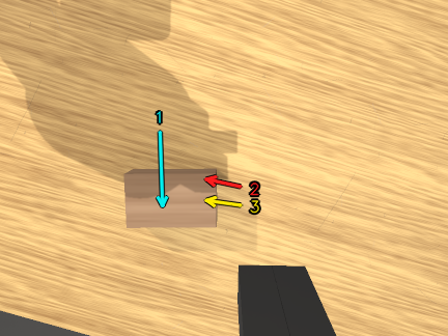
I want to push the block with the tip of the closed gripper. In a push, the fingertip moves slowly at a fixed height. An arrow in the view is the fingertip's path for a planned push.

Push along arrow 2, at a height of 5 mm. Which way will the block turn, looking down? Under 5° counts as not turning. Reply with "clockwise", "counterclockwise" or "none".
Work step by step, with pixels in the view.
The push goes from (240, 186) to (206, 179).
In the view, it goes mostly left.
The center of mass is at (173, 197).
The push's line passes above the center of mass.
Pushing left, above the center of mass, turns it counterclockwise.
Answer: counterclockwise
